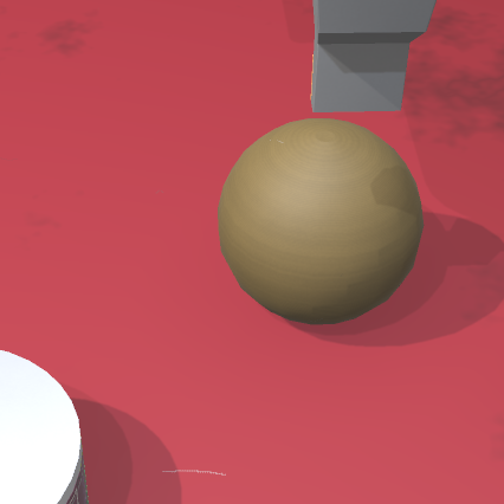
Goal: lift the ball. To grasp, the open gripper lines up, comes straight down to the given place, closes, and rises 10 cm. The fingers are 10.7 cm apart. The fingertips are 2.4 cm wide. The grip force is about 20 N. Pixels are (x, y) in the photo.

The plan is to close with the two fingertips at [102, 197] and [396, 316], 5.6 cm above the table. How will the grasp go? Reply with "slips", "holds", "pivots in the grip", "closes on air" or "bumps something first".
closes on air
